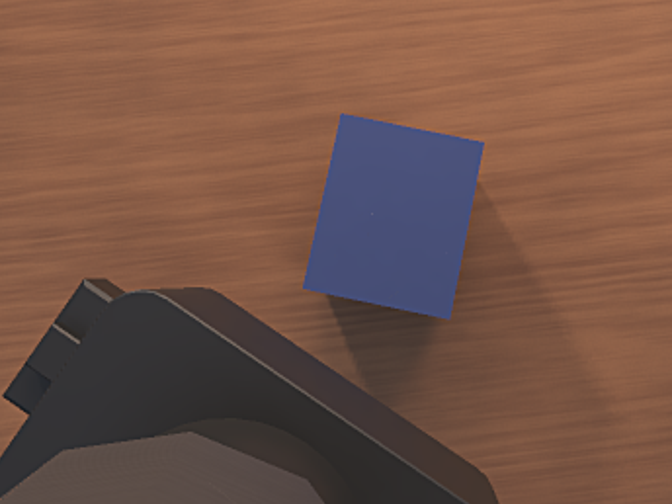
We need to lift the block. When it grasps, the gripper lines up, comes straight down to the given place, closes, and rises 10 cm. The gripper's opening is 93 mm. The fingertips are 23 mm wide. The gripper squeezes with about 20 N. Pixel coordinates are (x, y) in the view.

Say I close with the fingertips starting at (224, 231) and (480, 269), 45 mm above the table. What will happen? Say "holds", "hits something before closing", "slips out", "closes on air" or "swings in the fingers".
holds
